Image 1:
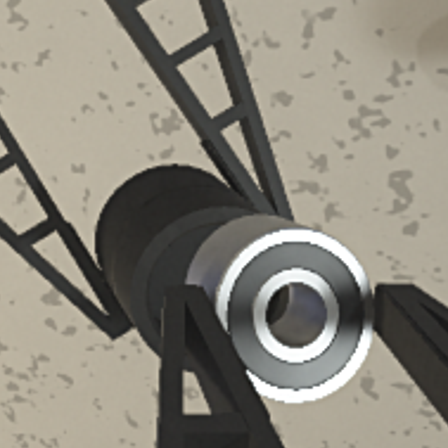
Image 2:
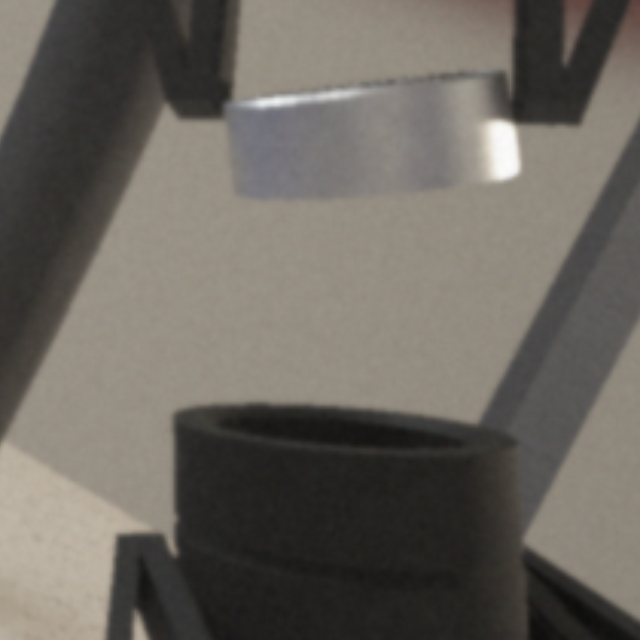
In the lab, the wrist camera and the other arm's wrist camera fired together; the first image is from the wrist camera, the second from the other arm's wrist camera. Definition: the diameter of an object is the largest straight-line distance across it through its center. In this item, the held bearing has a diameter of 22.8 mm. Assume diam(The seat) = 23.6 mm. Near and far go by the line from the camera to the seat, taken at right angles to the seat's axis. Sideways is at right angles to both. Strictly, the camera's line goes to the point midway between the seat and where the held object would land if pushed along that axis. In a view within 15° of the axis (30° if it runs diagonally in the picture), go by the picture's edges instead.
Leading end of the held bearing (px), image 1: (261, 295)
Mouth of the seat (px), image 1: (217, 292)
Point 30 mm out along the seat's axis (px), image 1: (311, 398)
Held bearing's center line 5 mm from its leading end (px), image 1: (281, 306)
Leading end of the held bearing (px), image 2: (368, 180)
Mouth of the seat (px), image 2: (334, 425)
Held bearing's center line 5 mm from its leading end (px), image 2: (361, 125)
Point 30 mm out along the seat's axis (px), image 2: (326, 126)
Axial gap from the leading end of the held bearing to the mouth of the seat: 24 mm
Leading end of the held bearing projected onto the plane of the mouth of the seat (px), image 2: (376, 448)
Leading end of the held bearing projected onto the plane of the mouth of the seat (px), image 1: (194, 228)
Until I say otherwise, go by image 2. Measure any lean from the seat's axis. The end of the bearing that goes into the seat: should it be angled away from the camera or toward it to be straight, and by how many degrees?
Toward the camera, 10.3°
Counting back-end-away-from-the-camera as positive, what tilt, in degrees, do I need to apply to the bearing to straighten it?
10.3 degrees
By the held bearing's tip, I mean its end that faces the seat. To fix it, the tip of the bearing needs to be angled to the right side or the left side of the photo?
It needs to be angled to the left side.
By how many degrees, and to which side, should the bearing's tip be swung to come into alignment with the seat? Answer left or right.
4.6 degrees, left
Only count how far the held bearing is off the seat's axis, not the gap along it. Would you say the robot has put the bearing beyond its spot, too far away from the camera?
No
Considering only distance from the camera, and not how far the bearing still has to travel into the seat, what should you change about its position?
Move it farther from the camera
